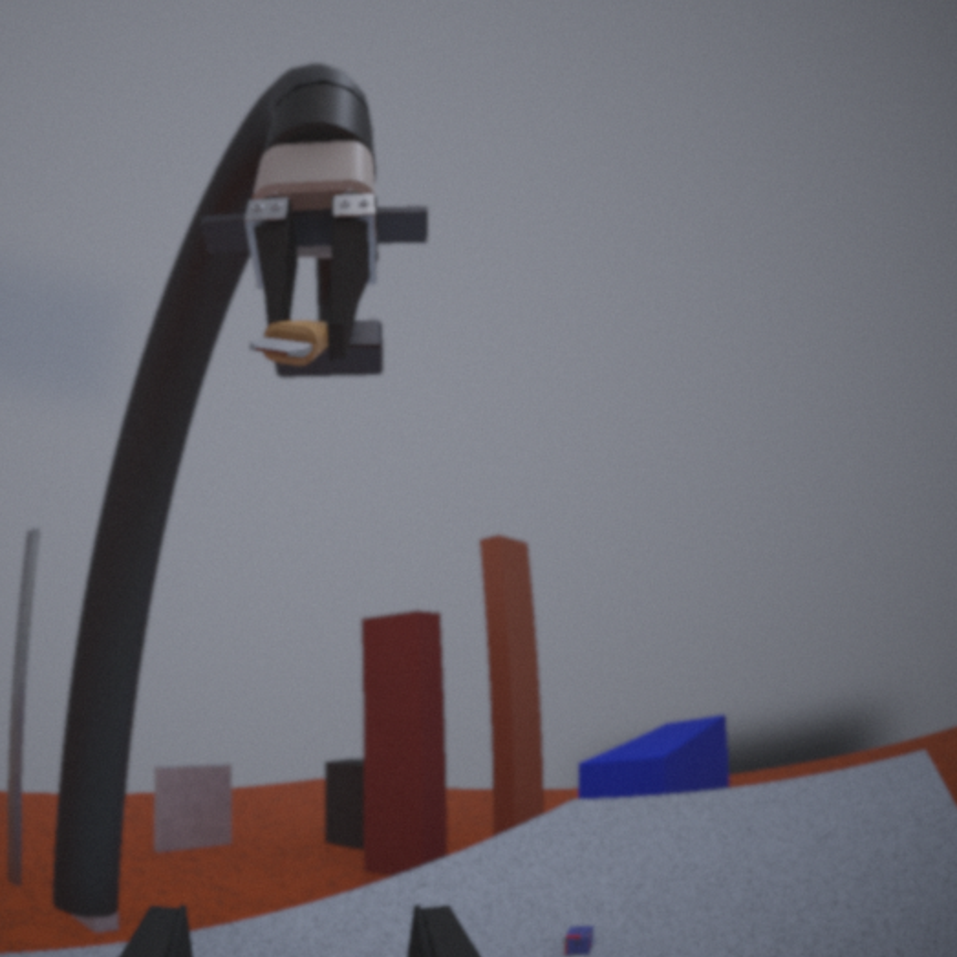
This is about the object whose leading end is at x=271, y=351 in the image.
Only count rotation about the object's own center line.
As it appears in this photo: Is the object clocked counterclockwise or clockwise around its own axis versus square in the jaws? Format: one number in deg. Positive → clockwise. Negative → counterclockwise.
10
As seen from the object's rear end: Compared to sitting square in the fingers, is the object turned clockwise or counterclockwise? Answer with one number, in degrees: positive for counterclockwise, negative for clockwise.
10
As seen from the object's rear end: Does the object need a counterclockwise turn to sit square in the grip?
No
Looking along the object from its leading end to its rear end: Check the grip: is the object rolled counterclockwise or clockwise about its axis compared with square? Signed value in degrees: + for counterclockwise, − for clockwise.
-10
